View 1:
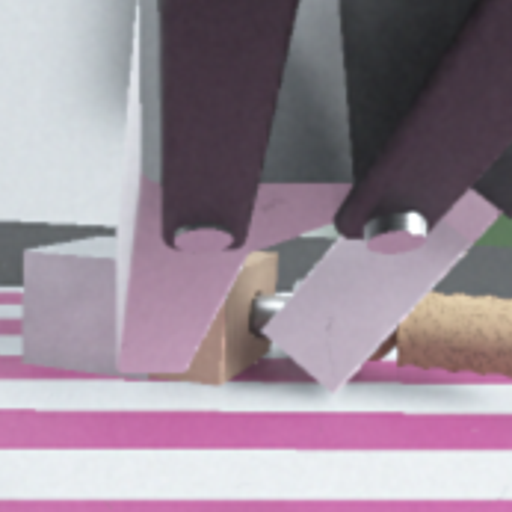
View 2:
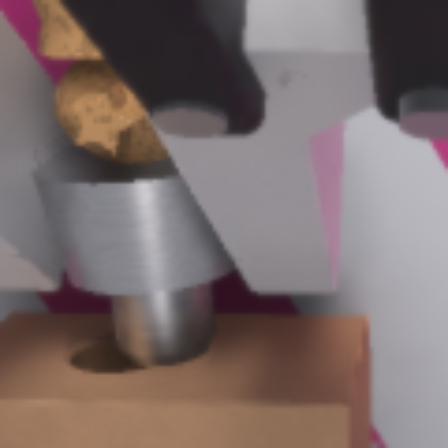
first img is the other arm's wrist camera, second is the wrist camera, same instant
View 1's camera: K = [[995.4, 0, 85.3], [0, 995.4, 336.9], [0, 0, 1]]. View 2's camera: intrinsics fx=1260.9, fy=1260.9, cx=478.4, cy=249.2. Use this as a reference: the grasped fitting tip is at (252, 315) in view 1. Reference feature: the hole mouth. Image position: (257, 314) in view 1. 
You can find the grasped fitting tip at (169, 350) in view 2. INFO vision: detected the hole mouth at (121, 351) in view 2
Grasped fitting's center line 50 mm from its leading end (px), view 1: (499, 337)
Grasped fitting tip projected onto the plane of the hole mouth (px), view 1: (251, 315)

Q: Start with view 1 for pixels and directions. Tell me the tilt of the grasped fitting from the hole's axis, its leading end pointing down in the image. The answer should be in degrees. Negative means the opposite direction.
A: 1
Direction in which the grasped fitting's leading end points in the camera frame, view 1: [-0.93, -0.09, 0.36]
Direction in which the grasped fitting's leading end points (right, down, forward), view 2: [0.05, 0.95, 0.31]

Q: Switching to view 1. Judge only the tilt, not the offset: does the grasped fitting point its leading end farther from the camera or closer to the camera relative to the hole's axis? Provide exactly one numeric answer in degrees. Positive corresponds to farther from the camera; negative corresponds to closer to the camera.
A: -3

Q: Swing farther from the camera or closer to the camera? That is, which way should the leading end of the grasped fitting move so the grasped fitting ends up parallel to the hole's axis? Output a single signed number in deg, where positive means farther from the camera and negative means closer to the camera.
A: 3

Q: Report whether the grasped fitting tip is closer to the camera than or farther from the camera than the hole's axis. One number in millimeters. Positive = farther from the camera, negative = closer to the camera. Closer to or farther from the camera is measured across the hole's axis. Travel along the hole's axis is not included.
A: -5.0

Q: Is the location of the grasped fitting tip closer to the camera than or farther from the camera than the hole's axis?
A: Closer
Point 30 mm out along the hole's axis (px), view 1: (396, 328)
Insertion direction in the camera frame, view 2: [-0.01, 0.95, 0.30]
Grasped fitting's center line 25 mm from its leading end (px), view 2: (136, 107)
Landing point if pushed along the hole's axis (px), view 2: (169, 354)
